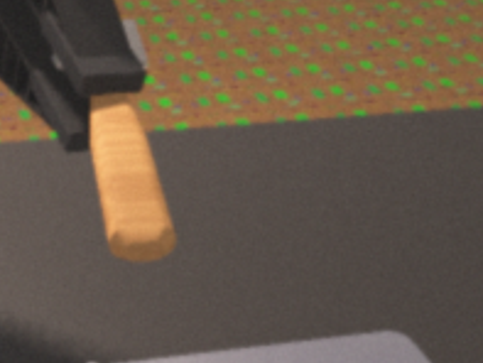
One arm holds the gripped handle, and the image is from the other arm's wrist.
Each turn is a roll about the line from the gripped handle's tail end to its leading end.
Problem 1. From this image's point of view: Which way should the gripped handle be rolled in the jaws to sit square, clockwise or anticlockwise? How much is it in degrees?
Clockwise, 11.5°
